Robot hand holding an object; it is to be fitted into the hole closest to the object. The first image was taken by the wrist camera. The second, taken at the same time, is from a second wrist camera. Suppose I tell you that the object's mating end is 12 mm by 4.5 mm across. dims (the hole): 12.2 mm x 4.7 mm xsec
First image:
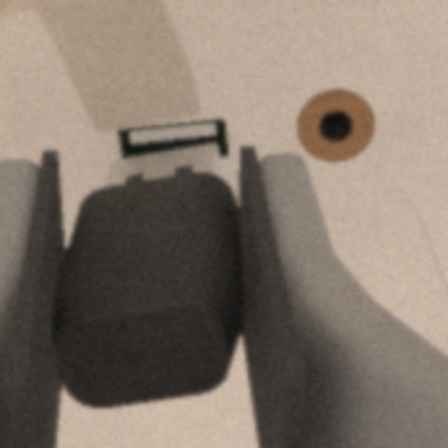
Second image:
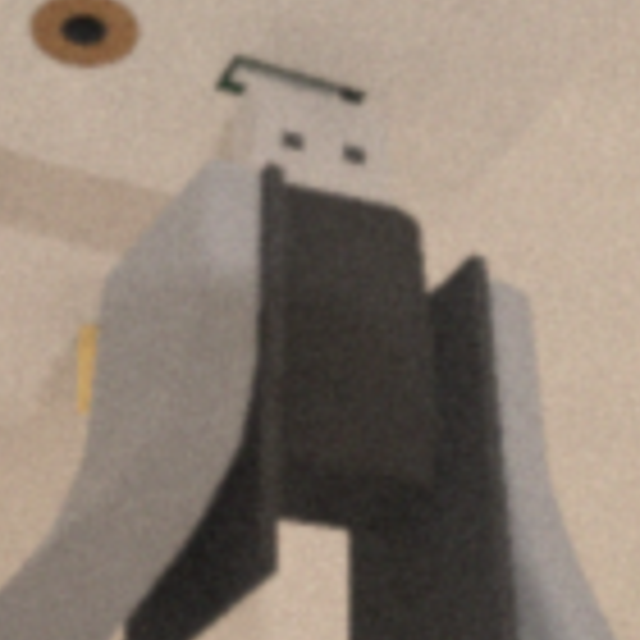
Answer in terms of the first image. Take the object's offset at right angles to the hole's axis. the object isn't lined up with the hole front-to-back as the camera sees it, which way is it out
back, away from the camera

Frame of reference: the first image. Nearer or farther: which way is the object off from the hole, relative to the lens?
Farther

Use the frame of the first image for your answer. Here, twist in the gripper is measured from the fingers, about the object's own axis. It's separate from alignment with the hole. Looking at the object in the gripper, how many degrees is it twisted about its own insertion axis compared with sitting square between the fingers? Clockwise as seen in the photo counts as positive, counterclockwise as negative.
-11°

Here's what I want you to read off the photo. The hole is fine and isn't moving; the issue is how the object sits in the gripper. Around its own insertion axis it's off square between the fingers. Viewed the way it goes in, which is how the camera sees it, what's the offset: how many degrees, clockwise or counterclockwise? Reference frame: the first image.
11 degrees counterclockwise

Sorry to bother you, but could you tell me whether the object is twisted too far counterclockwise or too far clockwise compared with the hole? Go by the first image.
Counterclockwise

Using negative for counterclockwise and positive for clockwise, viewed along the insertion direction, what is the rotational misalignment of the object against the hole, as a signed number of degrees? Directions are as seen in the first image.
-4°
